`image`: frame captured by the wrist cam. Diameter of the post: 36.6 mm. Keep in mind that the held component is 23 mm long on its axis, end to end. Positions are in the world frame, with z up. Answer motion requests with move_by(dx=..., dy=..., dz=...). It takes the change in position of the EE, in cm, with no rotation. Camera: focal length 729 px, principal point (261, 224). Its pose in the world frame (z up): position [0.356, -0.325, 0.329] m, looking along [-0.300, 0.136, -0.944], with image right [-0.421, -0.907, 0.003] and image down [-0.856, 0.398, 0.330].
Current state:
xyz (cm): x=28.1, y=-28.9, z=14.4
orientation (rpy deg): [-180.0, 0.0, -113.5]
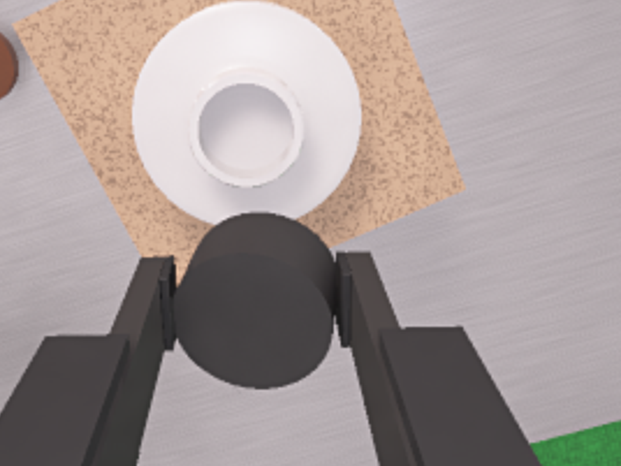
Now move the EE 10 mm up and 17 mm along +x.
move_by(dx=1.7, dy=0.0, dz=1.0)

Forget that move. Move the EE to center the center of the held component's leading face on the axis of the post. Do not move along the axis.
move_by(dx=3.6, dy=-1.0, dz=0.0)
